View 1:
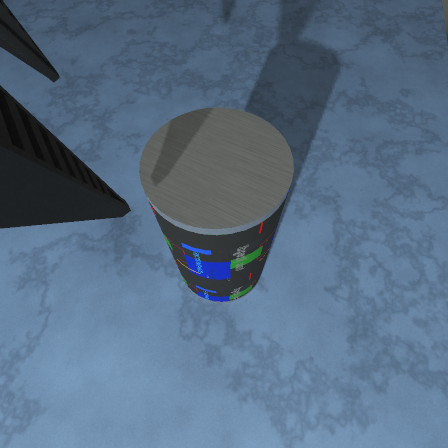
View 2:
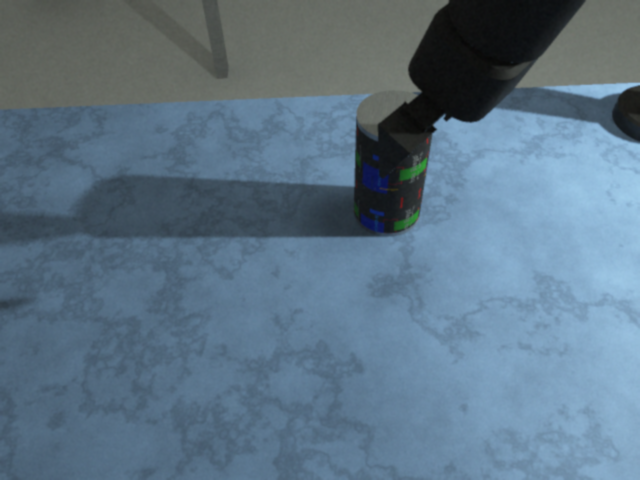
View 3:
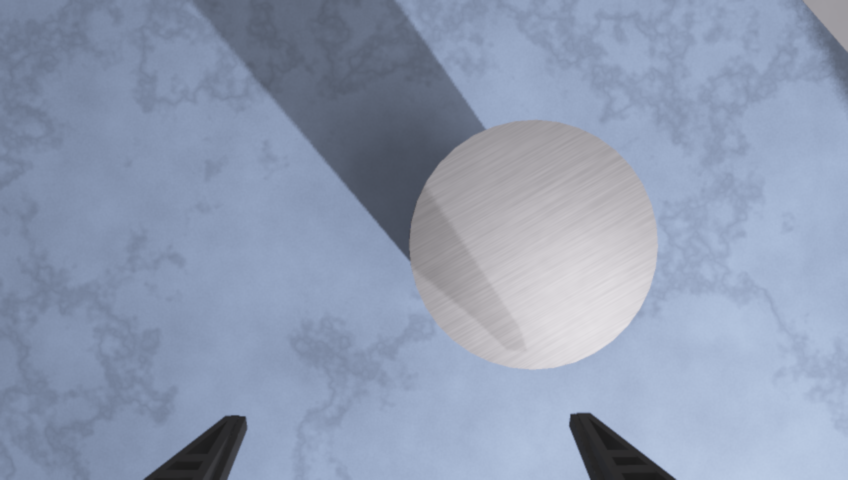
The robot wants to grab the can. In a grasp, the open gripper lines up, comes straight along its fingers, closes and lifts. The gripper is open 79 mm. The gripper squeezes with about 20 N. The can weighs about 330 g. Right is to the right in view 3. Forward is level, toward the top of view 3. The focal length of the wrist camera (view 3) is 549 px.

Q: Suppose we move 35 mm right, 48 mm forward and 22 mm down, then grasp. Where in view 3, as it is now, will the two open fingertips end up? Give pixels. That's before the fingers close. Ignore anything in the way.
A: (393, 224) and (669, 224)

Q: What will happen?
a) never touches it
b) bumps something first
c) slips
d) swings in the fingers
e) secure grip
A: e
